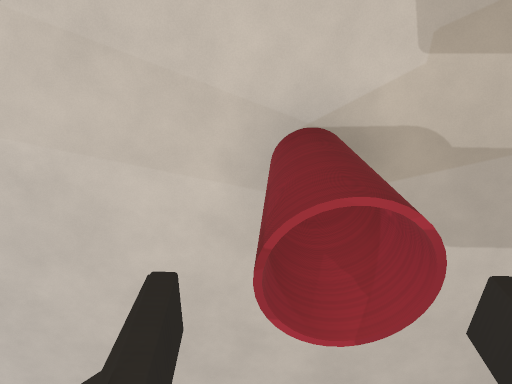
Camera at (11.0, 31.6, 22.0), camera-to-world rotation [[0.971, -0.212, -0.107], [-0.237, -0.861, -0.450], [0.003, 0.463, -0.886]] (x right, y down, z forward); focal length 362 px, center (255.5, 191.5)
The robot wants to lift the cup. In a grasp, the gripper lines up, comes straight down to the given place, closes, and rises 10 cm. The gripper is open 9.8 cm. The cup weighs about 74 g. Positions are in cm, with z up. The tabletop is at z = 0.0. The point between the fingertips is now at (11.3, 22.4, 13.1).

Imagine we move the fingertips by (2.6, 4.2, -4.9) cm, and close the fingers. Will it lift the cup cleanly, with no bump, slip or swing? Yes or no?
No

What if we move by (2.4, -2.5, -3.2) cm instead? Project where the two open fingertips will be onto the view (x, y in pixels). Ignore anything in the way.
(266, 280) and (491, 283)
